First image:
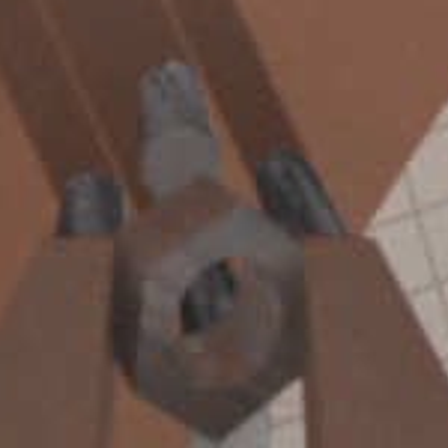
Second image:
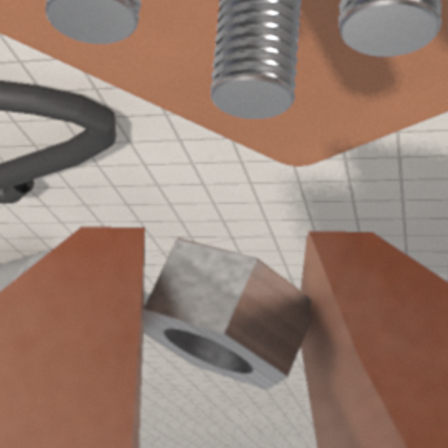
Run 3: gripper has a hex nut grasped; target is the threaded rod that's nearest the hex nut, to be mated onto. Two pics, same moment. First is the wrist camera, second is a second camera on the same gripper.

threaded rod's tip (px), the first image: (181, 166)
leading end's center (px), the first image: (191, 276)
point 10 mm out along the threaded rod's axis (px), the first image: (185, 200)
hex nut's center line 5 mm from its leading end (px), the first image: (212, 301)
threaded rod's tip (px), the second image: (251, 100)
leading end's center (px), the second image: (239, 281)
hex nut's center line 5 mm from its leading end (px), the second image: (220, 322)
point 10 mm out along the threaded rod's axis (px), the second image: (245, 179)
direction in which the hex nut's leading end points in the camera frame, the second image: [0.41, -0.87, 0.25]
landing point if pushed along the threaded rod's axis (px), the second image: (254, 92)
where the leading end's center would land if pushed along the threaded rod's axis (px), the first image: (179, 182)
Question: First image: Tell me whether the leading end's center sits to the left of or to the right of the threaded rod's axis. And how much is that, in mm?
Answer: 0 mm
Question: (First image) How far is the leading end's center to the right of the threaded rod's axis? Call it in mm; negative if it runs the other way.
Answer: 0
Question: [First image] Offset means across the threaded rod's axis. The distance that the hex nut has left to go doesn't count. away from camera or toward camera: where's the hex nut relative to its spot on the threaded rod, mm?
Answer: away from camera, 2 mm
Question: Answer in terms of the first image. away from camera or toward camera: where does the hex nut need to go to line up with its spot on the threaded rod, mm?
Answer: toward camera, 2 mm
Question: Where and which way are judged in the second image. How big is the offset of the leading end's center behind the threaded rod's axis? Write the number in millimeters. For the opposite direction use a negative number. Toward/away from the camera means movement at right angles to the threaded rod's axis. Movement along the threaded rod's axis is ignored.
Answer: -2
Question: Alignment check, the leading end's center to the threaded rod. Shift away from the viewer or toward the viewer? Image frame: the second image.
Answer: away
